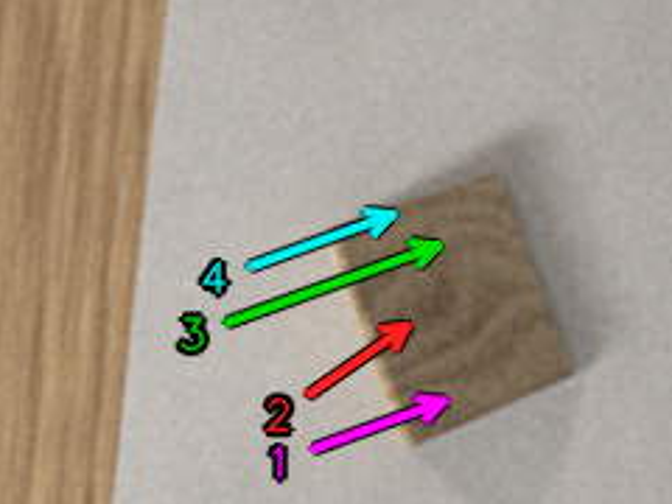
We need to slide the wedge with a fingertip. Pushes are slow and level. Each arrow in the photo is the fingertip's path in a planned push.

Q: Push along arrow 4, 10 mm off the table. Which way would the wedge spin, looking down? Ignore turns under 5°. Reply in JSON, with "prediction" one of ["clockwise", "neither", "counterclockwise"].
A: {"prediction": "clockwise"}

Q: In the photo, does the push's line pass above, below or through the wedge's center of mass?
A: Above it

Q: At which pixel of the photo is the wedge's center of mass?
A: [427, 313]

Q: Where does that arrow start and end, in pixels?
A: From [251, 266] to [391, 214]
